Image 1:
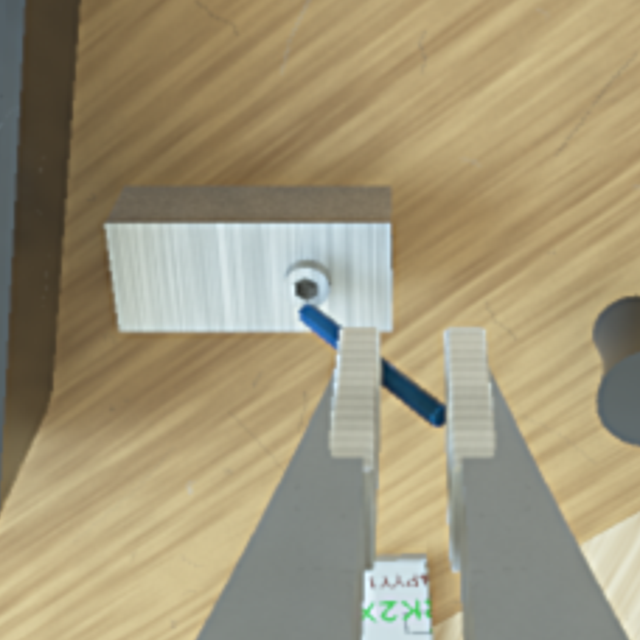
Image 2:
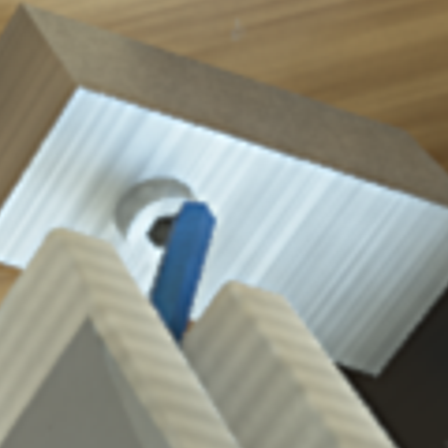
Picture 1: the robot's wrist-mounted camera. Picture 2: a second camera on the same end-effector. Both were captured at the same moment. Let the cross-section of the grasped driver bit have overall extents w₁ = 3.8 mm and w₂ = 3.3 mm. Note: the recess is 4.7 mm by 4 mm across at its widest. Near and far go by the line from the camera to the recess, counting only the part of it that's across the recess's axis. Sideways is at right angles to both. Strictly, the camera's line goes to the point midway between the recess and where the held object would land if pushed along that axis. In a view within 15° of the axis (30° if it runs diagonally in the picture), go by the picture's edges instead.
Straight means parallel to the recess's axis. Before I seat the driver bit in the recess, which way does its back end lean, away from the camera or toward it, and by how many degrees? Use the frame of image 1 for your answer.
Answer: Toward the camera, by 8.3 degrees.

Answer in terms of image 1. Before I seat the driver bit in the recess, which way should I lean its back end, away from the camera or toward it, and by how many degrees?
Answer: Away from the camera, by 8.3 degrees.

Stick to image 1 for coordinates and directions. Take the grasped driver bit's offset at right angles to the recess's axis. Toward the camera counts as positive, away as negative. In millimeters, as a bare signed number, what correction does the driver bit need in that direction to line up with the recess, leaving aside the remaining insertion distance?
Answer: 3.3

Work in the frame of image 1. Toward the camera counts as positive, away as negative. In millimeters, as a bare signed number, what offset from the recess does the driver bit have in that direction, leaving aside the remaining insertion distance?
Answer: -3.3

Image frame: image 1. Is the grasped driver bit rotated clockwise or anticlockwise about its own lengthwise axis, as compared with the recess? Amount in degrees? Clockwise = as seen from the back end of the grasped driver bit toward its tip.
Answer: 0.0°

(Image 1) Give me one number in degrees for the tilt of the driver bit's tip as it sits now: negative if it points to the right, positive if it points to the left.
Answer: +31.6°

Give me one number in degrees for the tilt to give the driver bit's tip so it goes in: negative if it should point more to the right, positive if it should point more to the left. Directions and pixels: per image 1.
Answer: -31.6°

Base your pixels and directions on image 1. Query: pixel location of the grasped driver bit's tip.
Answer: (306, 312)

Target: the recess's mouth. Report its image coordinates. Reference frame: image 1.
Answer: (306, 289)

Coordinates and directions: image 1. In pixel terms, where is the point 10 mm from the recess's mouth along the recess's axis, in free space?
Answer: (301, 317)

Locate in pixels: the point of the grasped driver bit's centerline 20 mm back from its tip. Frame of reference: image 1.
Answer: (366, 359)

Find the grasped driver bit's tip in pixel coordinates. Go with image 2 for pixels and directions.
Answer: (195, 216)

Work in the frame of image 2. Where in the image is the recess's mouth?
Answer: (168, 231)

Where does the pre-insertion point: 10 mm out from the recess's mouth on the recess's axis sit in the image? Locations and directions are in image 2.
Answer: (213, 297)

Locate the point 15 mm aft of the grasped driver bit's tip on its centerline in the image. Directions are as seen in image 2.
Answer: (175, 282)

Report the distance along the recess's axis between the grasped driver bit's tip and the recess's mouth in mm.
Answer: 2.0 mm

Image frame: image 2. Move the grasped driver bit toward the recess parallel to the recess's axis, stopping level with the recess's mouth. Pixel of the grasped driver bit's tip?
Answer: (187, 204)

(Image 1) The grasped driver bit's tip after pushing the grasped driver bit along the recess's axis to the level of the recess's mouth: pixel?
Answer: (307, 306)
